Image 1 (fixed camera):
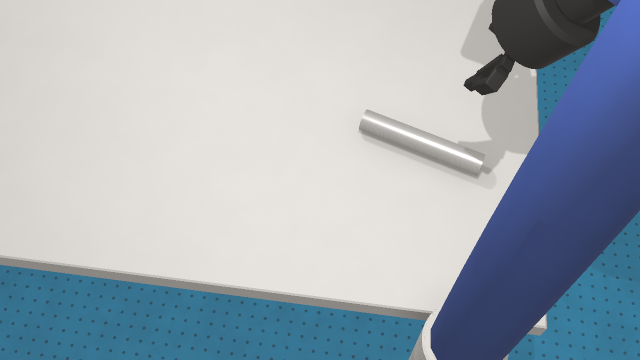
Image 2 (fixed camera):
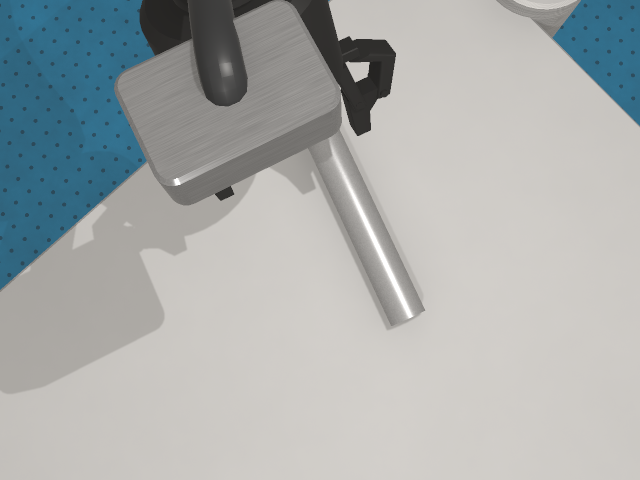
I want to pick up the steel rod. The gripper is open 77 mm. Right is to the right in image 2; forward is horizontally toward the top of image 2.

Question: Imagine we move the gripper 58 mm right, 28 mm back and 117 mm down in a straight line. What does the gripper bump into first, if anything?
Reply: Nothing
